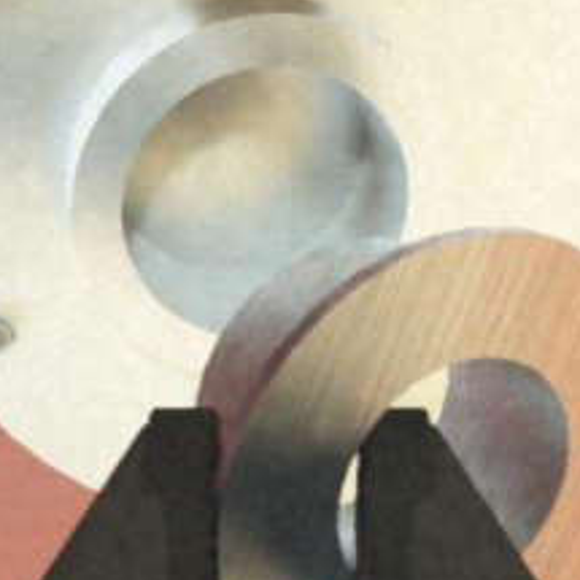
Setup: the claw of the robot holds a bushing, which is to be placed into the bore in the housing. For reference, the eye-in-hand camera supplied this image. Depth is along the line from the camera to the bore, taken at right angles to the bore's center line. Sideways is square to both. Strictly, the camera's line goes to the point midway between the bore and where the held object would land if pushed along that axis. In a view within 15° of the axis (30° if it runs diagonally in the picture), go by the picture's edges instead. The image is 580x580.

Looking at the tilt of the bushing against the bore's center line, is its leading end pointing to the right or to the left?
Left
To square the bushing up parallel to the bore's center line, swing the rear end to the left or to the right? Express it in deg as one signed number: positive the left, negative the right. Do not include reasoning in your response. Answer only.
16
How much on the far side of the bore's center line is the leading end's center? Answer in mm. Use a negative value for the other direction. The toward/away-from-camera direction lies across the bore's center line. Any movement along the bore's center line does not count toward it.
8.0
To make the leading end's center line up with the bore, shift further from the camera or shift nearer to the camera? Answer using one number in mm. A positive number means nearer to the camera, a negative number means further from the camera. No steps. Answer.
8.0
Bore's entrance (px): [269, 211]
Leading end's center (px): [348, 400]
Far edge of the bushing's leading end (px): [406, 510]
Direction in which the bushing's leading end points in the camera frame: [-0.45, -0.35, 0.82]
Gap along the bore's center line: 34.6 mm
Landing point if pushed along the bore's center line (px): [280, 264]
